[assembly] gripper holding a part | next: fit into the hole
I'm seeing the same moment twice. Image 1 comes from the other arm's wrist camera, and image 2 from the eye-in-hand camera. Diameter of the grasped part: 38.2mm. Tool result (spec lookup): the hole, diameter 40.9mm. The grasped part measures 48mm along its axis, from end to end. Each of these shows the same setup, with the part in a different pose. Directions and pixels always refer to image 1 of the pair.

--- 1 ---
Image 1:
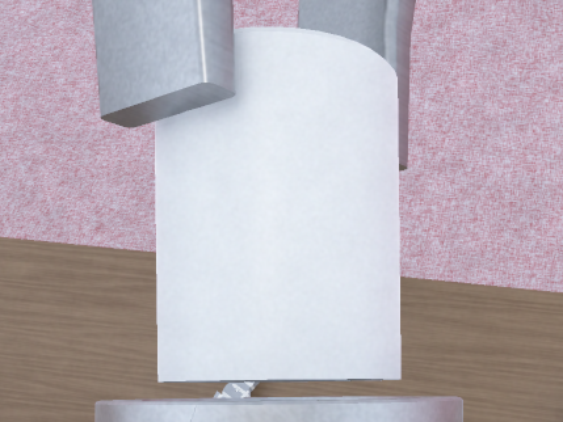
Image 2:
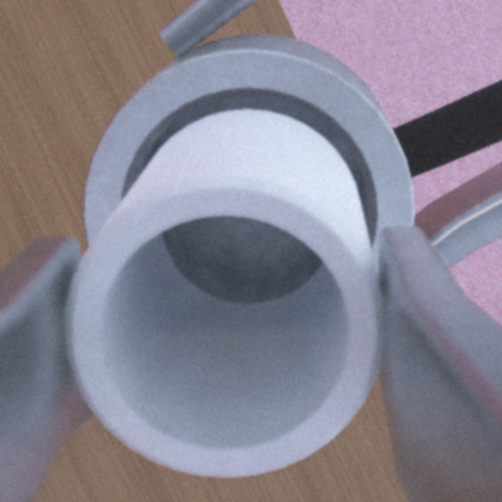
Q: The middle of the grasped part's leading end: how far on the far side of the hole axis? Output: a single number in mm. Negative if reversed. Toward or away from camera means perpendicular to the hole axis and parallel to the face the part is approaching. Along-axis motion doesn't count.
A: 0.3
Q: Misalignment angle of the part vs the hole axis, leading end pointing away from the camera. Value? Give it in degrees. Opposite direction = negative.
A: 0
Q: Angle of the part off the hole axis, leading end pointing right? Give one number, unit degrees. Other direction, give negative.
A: 0

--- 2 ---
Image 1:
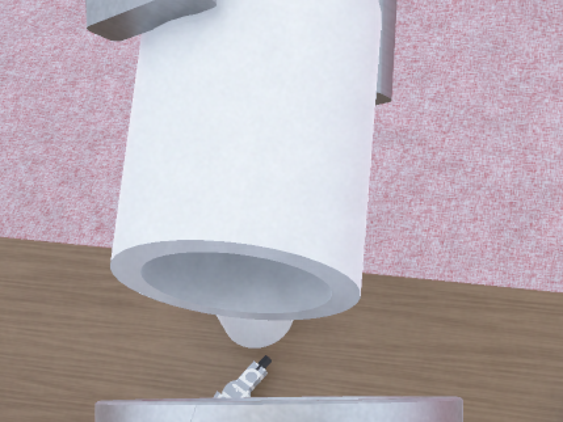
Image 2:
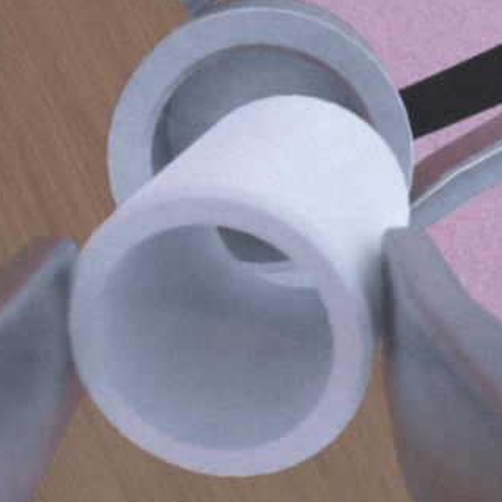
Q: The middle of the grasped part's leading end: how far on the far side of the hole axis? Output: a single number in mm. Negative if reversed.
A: -2.6
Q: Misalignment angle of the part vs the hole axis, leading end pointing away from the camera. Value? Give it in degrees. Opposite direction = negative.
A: -10
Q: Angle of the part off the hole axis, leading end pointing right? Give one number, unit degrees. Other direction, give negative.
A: -6

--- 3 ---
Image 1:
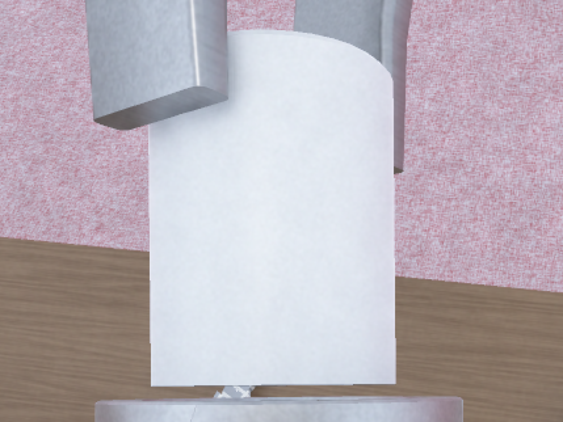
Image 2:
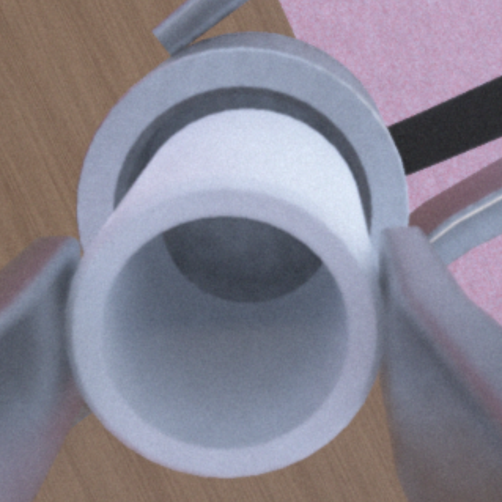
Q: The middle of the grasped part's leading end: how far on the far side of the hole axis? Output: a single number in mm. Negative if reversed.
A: -0.3
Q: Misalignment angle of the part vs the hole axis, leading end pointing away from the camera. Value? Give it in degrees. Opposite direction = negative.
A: 0
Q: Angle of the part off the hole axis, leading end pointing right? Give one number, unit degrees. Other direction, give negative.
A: 0

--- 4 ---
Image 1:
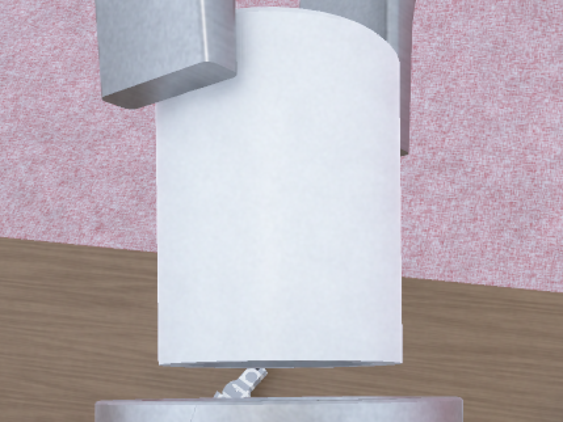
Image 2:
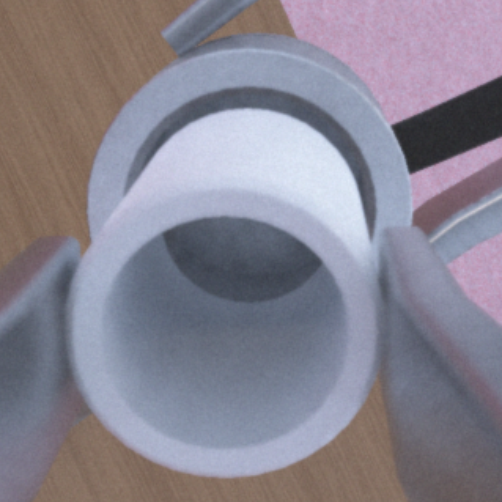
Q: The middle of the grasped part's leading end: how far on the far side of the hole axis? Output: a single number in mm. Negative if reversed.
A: 0.0
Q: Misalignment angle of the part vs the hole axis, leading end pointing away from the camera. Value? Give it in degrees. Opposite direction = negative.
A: 0
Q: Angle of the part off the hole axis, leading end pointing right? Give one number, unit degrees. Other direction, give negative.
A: 0

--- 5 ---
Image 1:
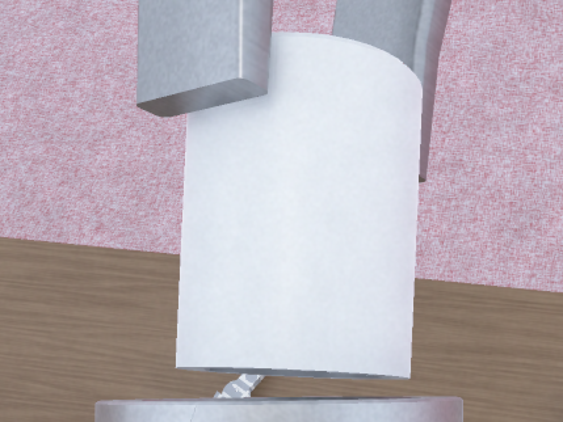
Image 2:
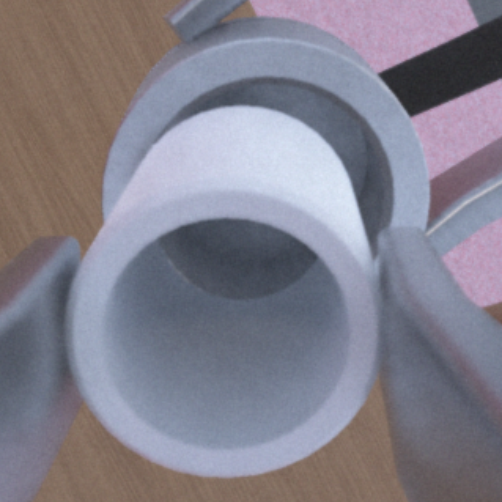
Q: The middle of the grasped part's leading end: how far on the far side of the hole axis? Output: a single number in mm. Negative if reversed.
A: 4.3
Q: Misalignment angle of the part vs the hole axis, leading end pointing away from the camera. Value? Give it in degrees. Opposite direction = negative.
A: -1
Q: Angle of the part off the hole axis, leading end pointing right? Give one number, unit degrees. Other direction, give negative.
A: -3

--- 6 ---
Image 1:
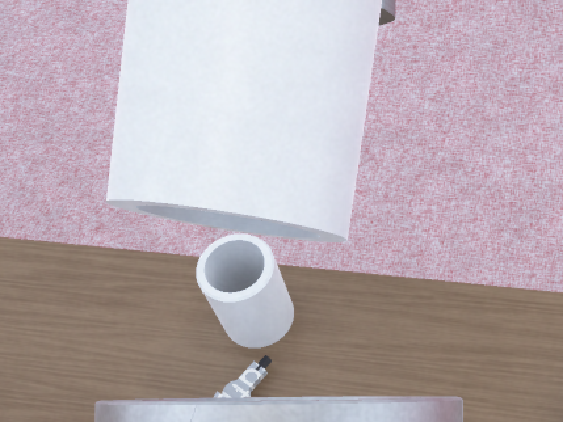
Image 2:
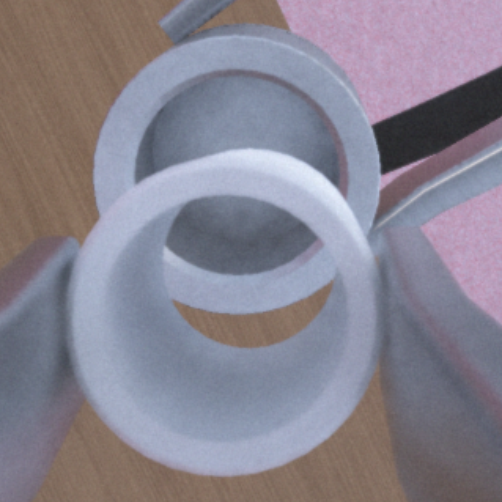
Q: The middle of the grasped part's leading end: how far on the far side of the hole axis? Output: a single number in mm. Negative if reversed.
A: 2.1
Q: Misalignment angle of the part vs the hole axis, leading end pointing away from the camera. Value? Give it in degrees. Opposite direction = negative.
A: 7
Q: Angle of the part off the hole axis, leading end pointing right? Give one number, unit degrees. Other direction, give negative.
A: -8
